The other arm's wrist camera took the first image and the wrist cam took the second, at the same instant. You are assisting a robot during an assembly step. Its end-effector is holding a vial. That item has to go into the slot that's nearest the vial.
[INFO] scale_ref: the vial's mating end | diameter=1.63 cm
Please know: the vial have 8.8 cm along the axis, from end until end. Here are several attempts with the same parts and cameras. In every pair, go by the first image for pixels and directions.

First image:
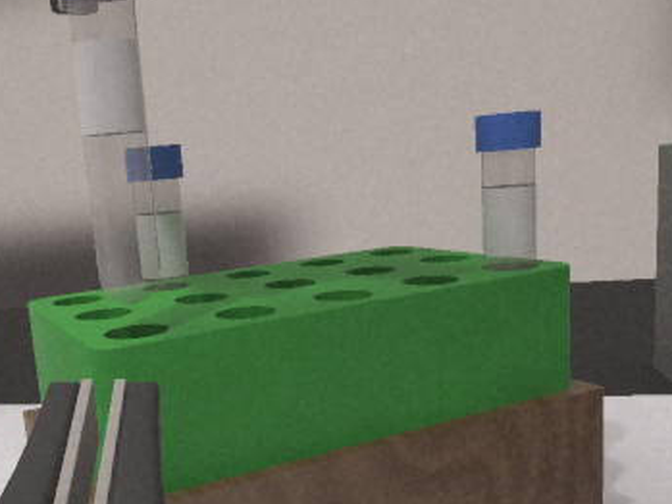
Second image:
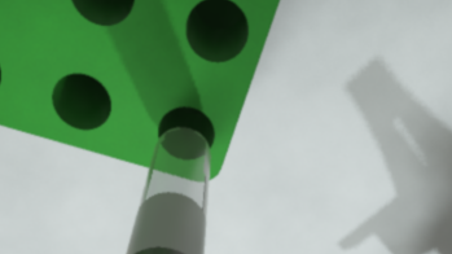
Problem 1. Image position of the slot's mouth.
[136, 331]

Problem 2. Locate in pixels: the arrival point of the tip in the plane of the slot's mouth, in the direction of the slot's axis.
[136, 331]

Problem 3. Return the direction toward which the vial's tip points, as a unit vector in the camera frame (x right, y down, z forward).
[0.08, 0.98, 0.20]

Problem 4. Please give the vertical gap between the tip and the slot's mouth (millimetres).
7.9 mm

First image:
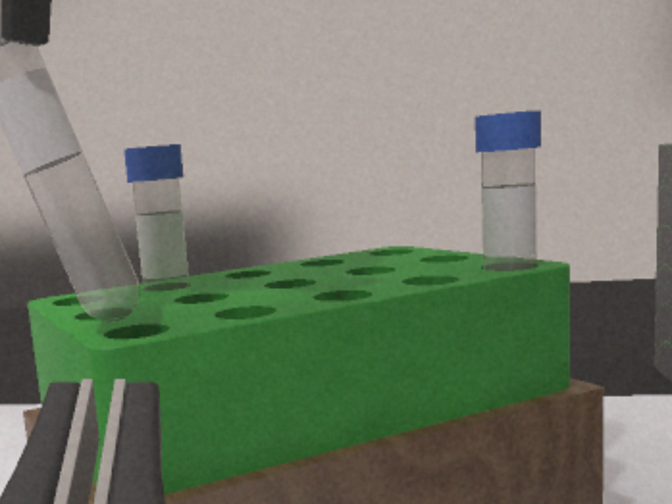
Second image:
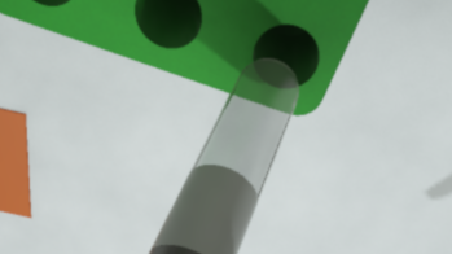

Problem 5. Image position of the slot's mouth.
[136, 331]

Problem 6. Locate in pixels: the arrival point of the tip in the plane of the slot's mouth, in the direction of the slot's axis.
[122, 332]

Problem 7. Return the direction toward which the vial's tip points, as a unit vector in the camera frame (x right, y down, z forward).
[0.38, 0.91, 0.17]

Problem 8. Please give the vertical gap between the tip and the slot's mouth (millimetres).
3.8 mm

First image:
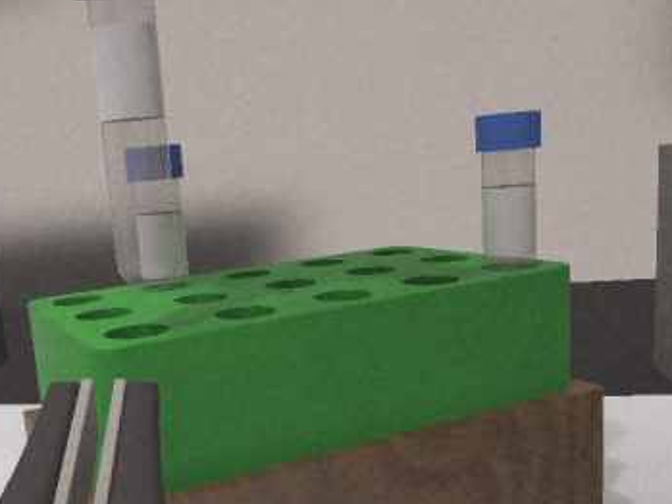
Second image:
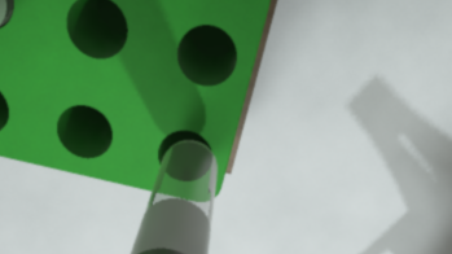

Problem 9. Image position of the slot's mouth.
[136, 331]

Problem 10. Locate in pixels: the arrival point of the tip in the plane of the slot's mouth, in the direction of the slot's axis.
[155, 329]

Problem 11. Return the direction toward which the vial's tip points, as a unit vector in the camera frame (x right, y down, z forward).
[0.09, 0.98, 0.20]

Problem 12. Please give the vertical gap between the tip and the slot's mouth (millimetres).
10.9 mm

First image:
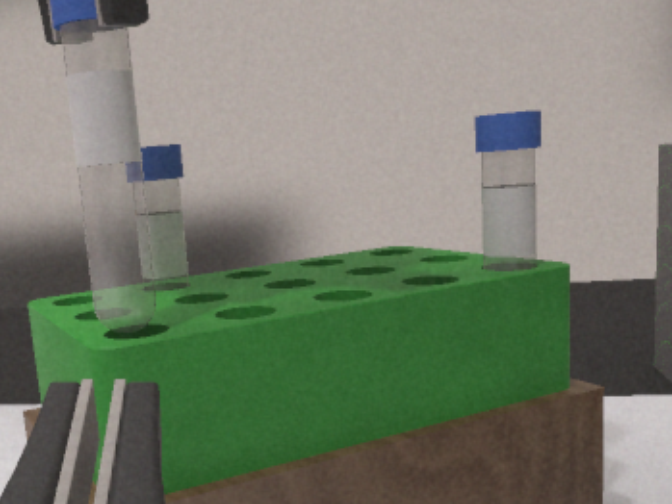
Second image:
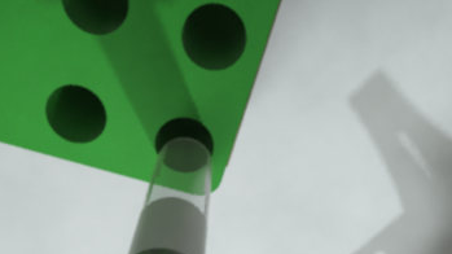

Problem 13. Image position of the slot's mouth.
[136, 331]

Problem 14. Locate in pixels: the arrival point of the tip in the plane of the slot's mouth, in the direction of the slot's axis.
[128, 333]

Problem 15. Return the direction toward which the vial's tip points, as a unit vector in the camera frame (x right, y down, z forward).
[0.09, 0.98, 0.20]

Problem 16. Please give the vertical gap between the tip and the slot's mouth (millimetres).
0.5 mm

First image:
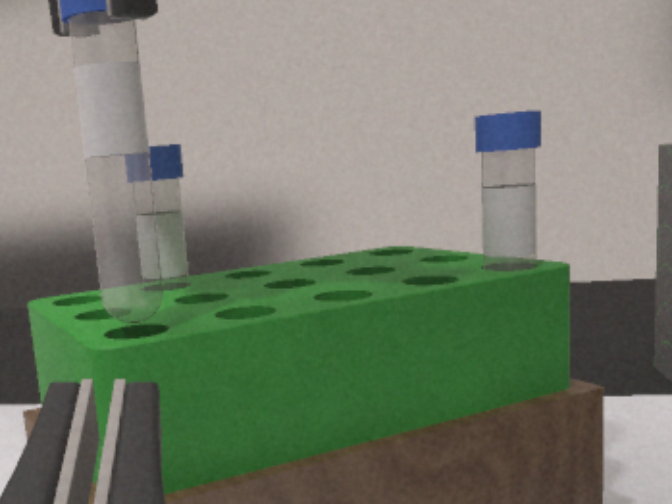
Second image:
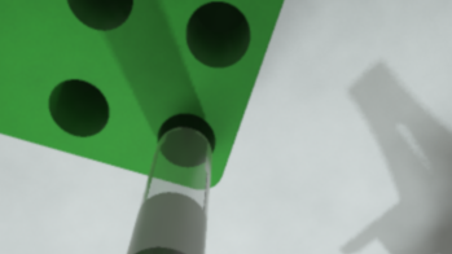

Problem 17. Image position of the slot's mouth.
[136, 331]

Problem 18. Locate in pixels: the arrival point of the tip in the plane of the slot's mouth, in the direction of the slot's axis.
[136, 331]

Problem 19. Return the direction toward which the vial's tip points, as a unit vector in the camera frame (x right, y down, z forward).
[0.09, 0.98, 0.20]

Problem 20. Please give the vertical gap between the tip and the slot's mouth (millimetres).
2.5 mm
